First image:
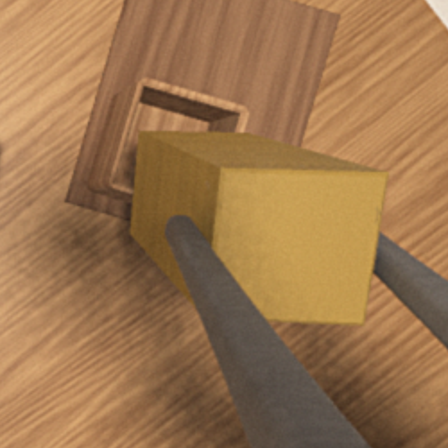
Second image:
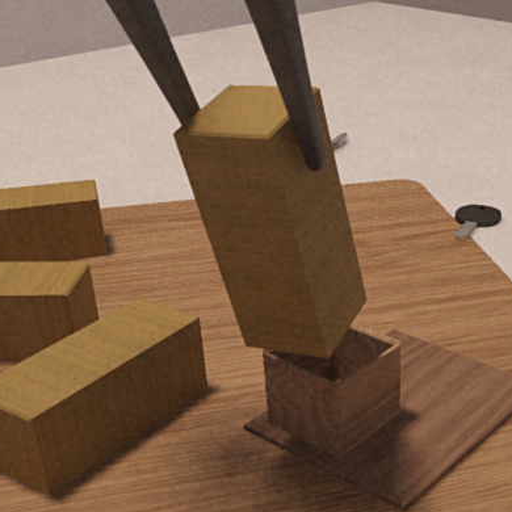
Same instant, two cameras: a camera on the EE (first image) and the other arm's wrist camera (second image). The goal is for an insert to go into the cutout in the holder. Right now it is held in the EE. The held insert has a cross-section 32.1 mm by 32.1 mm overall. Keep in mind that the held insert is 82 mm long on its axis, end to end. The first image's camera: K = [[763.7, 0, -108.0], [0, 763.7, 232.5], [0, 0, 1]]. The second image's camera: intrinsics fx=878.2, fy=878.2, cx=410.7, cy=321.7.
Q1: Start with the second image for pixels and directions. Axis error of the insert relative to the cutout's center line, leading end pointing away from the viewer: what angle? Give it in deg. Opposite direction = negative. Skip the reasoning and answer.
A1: 8
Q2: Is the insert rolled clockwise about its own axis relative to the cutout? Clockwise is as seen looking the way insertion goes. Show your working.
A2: Across its leading end, its midline runs from (270, 319) to (346, 329)
Matched to the cutout, that would run from (276, 312) to (340, 336)
So it's rolled about 15° anticlockwise
Answer: no
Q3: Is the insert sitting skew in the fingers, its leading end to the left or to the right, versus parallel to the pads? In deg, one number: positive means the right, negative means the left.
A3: 5
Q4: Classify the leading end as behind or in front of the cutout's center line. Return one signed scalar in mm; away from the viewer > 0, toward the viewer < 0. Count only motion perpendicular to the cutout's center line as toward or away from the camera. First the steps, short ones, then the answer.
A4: The second image: leading end at (307, 324), cutout at (332, 347)
The first image: leading end at (187, 183), cutout at (178, 147)
Let g be the gap along the axis, d the offset away from the second image's camera, and s the offset to the right in the second image
s ≈ -8.2 mm
In the second image it looks 8.2 mm out along the axis: 0.86 g + 0.51 d + 0.01 s = 8.2
In the first image it looks 11.5 mm across the axis (down is positive): -0.98 d - 0.22 s = 11.5
Solving: g = 15.5 mm, d = -9.9 mm
Answer: -9.9
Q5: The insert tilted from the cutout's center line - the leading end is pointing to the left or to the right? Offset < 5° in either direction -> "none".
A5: right
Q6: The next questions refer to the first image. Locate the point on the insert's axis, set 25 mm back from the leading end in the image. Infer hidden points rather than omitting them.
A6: (211, 198)
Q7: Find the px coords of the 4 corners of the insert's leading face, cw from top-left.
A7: (140, 132), (244, 135), (233, 233), (132, 230)
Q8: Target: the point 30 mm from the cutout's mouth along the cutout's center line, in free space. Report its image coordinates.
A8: (216, 137)
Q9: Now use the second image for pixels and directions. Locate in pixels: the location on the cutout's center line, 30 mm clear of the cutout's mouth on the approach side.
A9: (329, 273)
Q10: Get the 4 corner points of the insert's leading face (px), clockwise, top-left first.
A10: (289, 293), (364, 303), (328, 358), (249, 346)
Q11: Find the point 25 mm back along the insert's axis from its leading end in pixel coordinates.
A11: (291, 266)
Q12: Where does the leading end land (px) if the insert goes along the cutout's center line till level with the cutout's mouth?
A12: (309, 362)
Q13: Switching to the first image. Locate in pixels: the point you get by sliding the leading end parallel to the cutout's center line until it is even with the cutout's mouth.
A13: (169, 185)
